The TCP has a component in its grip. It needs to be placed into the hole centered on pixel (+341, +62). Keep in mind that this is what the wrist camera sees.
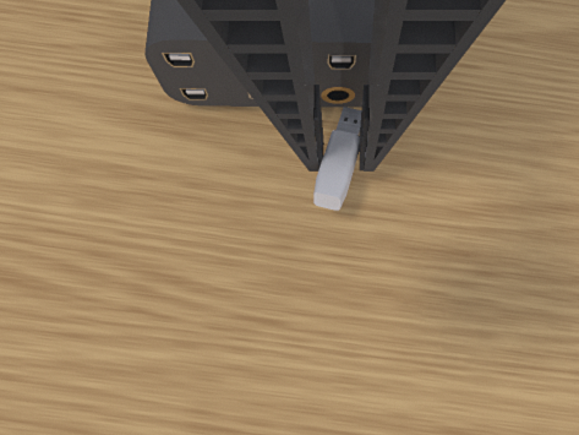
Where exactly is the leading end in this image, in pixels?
(353, 114)
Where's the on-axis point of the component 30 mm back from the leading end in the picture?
(333, 182)
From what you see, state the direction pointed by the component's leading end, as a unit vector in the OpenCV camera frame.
[0.25, -0.83, 0.50]
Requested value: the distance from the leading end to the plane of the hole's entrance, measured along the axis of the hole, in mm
11.2 mm
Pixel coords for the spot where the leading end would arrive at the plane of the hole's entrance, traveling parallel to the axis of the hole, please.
(353, 87)
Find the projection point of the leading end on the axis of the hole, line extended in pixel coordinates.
(342, 91)
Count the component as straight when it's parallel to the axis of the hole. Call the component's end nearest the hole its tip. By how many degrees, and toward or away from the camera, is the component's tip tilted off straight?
13 degrees, away from the camera.
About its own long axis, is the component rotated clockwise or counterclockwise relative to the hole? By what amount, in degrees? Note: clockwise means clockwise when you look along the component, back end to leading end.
counterclockwise, 3°
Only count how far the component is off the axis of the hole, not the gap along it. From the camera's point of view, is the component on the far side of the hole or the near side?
The far side
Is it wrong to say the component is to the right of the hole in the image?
No
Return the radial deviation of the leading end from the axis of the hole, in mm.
18.2 mm
